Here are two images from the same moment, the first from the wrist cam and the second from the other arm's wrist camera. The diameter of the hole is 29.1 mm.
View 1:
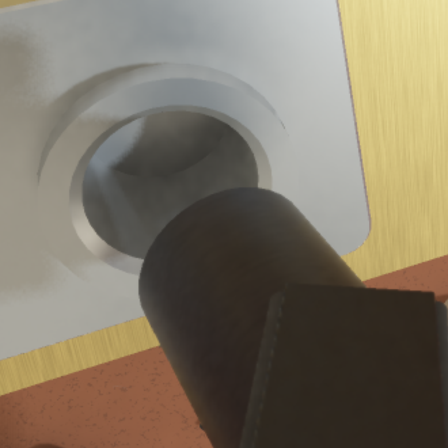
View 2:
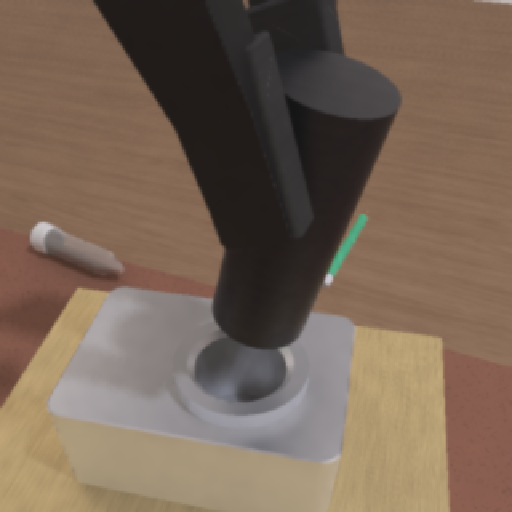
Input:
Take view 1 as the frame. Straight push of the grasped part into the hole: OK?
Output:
No. Tilt the grasped part's rear end 12 degrees to the left and 2 degrees nearer to the camera, pivoting on its tip. Shift the grasped part 5.2 mm to the left and 1.0 mm nearer to the camera. Then guide it straight in.
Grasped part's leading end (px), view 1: (227, 266)
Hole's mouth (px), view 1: (174, 194)
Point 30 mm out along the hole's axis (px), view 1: (199, 306)
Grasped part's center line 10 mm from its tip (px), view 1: (254, 305)
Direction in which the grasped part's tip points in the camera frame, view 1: [-0.52, -0.37, 0.77]
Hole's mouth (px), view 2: (240, 362)
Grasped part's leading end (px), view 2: (258, 313)
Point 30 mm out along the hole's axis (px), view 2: (241, 285)
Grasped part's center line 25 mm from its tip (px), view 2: (281, 241)
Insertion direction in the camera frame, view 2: [0.03, 0.67, 0.74]
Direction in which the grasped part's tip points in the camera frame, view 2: [-0.16, 0.59, 0.79]
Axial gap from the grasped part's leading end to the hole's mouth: 21.9 mm
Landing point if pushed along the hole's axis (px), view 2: (256, 367)
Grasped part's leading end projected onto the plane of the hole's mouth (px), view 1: (206, 191)
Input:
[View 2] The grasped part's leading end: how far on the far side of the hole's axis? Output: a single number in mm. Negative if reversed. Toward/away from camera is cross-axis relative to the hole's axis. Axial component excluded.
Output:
-1.9
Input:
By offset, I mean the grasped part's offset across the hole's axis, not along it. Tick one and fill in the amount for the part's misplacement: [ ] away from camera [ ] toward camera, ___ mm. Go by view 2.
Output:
Toward camera, 1.9 mm
